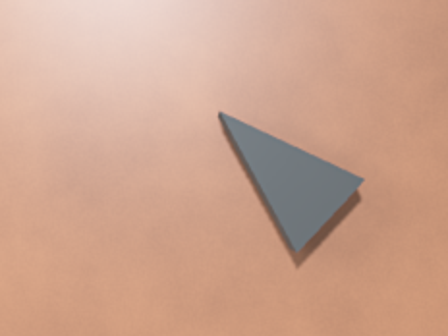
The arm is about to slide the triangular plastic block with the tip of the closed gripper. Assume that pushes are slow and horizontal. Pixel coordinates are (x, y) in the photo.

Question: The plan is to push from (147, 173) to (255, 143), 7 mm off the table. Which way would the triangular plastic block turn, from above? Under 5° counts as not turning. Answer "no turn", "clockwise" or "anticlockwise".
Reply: clockwise
